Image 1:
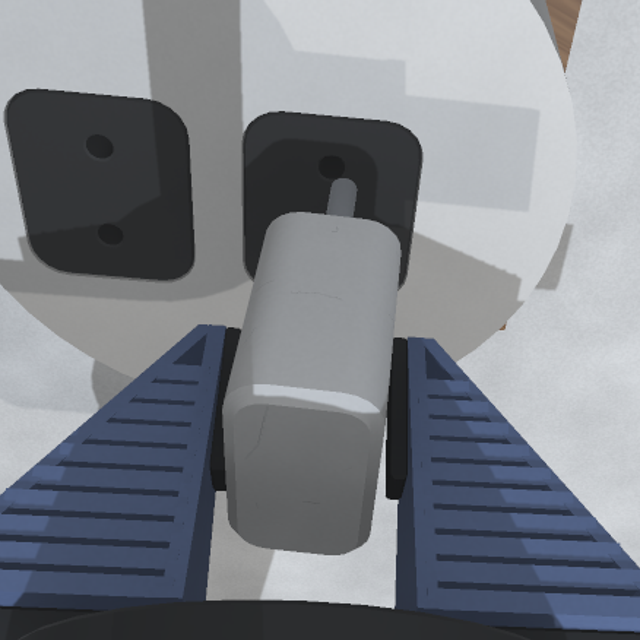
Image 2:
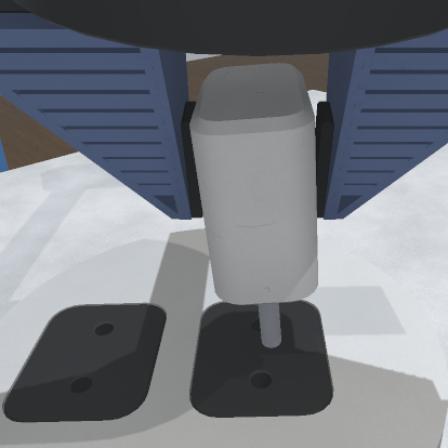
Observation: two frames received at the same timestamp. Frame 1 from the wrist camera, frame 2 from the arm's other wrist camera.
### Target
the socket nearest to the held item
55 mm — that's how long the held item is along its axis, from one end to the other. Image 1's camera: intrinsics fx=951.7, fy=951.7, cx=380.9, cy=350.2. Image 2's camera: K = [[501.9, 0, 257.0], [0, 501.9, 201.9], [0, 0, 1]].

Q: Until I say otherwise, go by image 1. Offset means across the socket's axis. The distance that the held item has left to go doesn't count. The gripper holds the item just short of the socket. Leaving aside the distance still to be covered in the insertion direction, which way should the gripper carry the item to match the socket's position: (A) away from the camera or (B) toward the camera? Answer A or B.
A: A
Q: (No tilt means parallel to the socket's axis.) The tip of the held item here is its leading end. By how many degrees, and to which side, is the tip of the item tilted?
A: 2.4° to the right
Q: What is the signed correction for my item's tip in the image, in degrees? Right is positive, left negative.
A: -2.4°
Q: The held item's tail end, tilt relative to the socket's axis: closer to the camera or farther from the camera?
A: Farther
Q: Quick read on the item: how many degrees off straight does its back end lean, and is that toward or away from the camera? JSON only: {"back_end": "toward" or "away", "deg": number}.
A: {"back_end": "away", "deg": 3.8}
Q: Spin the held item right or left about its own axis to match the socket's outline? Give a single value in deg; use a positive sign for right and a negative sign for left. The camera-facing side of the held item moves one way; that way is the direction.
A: 0.0
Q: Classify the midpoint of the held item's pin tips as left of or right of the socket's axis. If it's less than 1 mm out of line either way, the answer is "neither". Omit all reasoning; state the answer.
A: Right
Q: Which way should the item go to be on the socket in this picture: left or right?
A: left
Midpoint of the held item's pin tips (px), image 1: (341, 230)
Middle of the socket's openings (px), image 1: (328, 213)
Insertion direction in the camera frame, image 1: [0.02, -0.67, 0.74]
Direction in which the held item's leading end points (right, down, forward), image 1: [0.07, -0.71, 0.70]
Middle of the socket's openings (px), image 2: (260, 349)
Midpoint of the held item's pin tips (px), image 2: (270, 313)
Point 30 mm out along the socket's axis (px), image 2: (256, 243)
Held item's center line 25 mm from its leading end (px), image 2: (263, 225)
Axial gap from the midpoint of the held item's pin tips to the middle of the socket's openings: 9.0 mm
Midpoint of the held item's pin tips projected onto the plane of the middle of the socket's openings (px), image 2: (271, 341)
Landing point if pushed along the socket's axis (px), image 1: (343, 202)
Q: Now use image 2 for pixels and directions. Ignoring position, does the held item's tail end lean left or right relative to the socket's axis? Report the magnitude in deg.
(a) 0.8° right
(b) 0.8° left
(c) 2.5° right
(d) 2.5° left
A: d
